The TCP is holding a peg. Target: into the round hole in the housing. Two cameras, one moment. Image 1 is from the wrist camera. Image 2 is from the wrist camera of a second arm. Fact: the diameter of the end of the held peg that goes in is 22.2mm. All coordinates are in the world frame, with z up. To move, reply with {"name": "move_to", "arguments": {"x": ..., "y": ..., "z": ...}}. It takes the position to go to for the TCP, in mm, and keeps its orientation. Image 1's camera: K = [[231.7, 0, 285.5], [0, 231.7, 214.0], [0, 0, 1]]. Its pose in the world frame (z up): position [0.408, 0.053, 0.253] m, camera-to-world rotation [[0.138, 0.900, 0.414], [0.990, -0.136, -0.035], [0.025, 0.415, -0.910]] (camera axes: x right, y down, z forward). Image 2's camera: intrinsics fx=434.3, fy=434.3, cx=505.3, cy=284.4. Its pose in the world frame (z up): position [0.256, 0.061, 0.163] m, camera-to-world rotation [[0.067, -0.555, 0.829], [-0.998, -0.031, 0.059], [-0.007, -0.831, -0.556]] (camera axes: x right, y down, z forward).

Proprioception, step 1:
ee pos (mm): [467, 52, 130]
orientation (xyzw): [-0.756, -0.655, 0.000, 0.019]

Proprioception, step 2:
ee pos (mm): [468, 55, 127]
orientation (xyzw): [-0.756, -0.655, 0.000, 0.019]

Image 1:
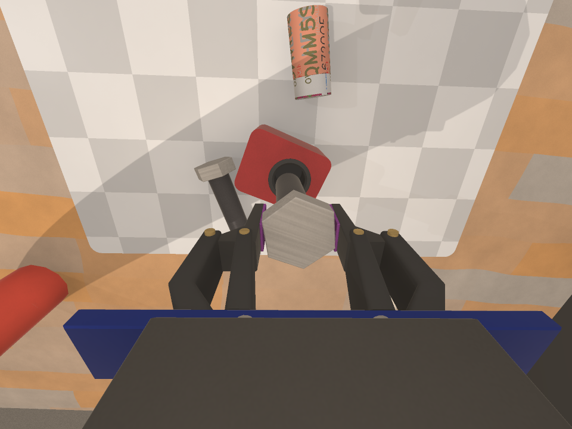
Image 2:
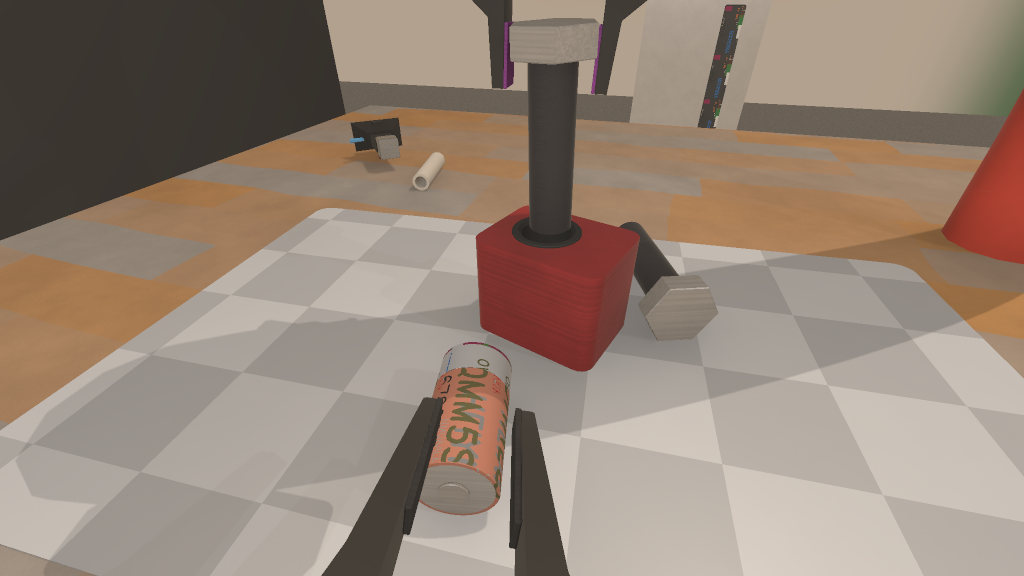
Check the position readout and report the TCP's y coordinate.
55
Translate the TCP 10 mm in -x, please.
{"name": "move_to", "arguments": {"x": 458, "y": 55, "z": 127}}
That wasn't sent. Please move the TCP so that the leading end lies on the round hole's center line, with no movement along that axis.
{"name": "move_to", "arguments": {"x": 464, "y": 57, "z": 127}}
